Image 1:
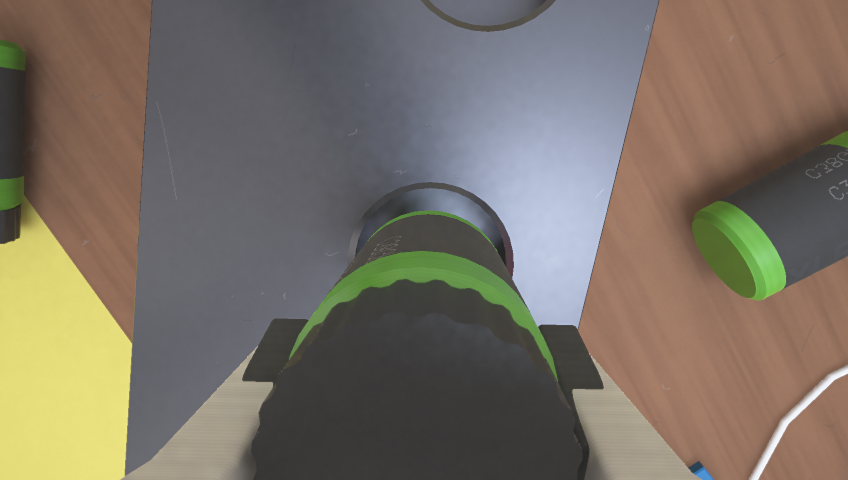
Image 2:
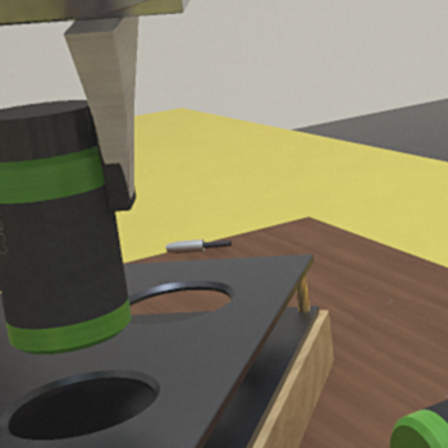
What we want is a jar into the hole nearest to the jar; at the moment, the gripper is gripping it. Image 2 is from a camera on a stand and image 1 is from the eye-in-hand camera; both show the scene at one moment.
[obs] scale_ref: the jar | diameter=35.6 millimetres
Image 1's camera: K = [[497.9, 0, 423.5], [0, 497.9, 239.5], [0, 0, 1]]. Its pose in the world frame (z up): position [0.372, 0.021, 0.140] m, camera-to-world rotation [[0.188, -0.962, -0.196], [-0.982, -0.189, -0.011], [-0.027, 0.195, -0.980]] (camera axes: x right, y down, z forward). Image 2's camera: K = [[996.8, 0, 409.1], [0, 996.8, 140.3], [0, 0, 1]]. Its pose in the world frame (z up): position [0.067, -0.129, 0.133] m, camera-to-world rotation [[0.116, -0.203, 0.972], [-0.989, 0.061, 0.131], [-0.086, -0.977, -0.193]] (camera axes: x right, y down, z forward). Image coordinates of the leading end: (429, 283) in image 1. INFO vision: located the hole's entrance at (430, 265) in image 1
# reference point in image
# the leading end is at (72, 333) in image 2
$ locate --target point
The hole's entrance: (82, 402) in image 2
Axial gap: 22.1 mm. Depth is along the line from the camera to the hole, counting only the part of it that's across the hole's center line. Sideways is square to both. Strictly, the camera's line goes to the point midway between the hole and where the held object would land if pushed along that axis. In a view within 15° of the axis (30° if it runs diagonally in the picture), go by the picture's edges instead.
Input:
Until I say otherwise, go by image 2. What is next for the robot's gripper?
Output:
It's lined up and straight, so guide it straight in.
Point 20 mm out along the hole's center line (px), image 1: (429, 285)
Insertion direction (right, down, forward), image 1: [0.03, -0.19, 0.98]
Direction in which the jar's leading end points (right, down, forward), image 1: [0.03, -0.19, 0.98]
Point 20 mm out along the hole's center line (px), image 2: (72, 341)
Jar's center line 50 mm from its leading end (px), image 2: (46, 174)
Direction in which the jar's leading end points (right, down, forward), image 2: [0.09, 0.98, 0.19]
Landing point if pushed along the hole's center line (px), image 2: (83, 400)
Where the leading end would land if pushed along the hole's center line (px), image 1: (430, 261)
